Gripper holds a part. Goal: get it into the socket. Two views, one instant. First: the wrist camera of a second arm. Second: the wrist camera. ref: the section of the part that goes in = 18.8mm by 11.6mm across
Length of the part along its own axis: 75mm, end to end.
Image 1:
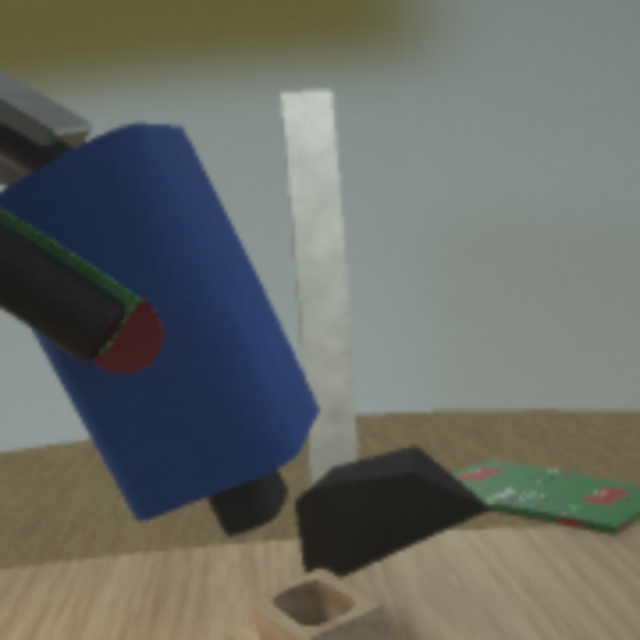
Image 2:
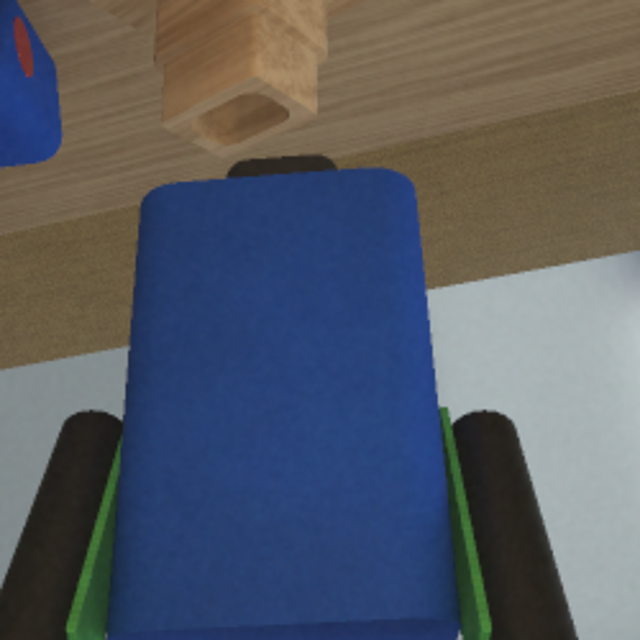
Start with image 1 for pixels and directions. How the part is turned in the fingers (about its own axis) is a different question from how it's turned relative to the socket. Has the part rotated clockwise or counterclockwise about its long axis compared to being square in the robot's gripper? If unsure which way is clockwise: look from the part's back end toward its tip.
Counterclockwise
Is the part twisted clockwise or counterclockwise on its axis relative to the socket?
Clockwise
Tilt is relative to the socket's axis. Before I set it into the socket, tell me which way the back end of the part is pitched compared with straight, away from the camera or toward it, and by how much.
Away from the camera by 4°
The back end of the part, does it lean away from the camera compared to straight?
Yes
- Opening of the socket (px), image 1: [312, 602]
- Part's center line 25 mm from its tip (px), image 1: [202, 400]
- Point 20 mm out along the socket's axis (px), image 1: [286, 508]
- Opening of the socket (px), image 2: [238, 120]
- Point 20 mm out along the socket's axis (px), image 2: [236, 218]
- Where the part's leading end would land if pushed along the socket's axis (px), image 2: [283, 93]
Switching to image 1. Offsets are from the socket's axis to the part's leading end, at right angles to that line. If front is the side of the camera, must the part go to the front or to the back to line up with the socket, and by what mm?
To the front, 11 mm.
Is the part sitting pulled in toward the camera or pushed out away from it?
Pushed out away from the camera, 11 mm.
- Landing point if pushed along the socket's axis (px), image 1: [279, 586]
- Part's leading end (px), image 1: [258, 513]
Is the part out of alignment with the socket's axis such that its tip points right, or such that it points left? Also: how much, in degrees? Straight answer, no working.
Right, 9°
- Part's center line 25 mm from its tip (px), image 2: [285, 305]
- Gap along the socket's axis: 17 mm
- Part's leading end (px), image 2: [283, 177]
